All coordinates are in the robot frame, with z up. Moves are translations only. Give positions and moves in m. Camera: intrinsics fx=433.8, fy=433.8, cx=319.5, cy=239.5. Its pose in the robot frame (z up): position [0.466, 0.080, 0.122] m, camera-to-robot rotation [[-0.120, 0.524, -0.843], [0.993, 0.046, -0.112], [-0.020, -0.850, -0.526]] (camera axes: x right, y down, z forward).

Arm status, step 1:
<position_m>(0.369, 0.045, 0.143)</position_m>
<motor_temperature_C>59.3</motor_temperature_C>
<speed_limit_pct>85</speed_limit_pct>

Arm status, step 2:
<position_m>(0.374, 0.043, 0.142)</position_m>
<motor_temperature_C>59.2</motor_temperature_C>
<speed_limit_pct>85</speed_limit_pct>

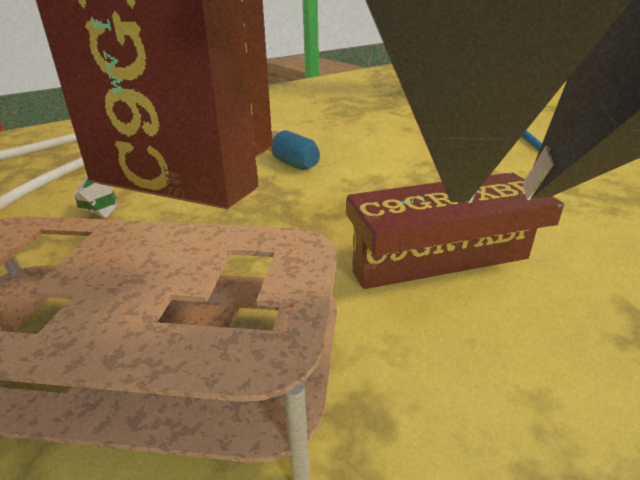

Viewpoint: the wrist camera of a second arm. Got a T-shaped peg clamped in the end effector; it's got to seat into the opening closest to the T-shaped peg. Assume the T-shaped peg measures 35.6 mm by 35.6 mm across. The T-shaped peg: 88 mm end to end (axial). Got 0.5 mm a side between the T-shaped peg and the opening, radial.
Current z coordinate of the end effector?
0.142 m
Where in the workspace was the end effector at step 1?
(0.369, 0.045, 0.143)
